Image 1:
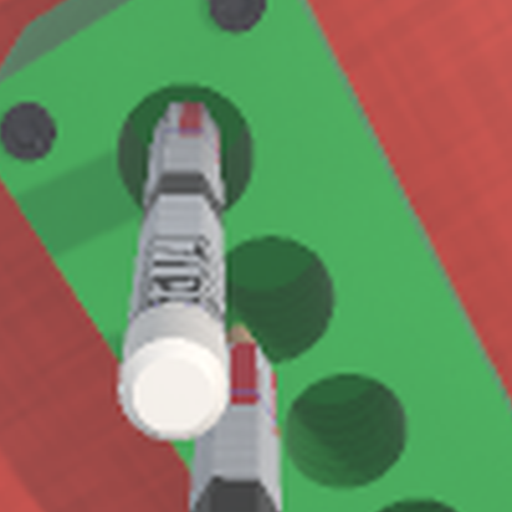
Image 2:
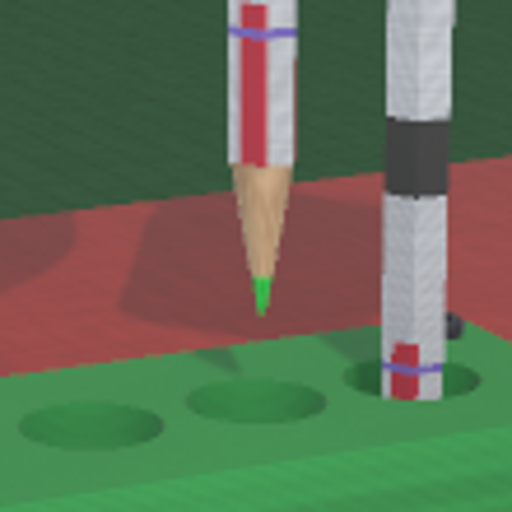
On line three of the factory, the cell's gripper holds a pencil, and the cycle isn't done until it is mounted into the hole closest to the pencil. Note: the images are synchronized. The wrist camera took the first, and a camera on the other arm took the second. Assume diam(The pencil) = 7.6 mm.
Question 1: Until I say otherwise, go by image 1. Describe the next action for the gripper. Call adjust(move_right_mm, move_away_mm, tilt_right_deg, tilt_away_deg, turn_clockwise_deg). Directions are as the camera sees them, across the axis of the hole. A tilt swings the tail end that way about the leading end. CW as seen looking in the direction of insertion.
adjust(3.6, 0.8, 1, 0, 0)
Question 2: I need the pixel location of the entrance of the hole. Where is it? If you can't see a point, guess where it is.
(269, 301)
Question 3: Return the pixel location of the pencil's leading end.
(238, 322)
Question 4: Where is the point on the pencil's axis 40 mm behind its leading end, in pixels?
(235, 477)
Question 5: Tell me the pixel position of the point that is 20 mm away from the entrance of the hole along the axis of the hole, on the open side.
(276, 364)
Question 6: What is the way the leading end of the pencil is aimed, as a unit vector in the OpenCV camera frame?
[0.01, -0.52, 0.85]
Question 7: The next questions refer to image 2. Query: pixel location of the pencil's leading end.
(261, 312)
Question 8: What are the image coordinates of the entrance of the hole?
(256, 401)
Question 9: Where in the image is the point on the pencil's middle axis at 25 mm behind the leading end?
(262, 66)
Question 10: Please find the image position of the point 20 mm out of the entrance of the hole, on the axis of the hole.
(255, 210)
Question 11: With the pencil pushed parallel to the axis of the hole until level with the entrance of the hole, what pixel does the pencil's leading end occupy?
(262, 390)
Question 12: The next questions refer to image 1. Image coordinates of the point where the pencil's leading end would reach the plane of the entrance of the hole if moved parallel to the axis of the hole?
(237, 297)
